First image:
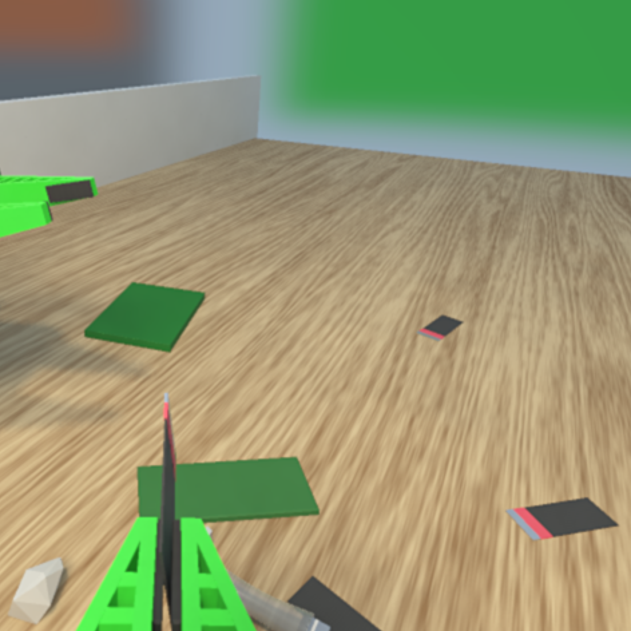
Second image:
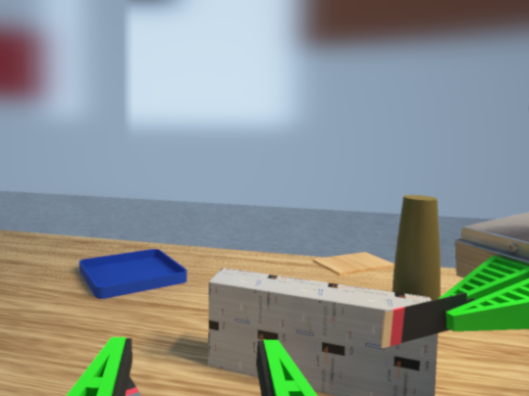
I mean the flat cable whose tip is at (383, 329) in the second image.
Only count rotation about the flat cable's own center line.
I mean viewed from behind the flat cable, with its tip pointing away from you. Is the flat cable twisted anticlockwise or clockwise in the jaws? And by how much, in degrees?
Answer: 8 degrees anticlockwise
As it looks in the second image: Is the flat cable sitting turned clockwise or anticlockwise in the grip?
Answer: Clockwise
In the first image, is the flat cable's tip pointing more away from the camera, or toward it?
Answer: Away
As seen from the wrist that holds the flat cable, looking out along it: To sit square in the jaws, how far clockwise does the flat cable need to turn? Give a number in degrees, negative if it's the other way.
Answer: 8
